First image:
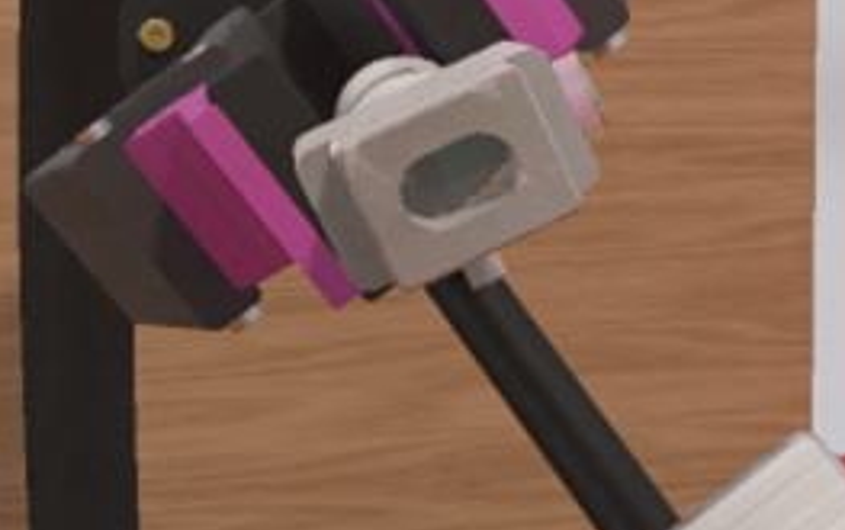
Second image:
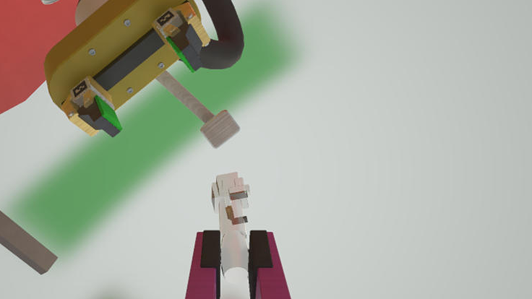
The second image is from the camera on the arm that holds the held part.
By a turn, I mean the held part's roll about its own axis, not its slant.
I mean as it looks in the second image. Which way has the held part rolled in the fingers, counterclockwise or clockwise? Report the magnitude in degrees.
counterclockwise, 11°
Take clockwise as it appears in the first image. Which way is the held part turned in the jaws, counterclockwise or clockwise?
clockwise
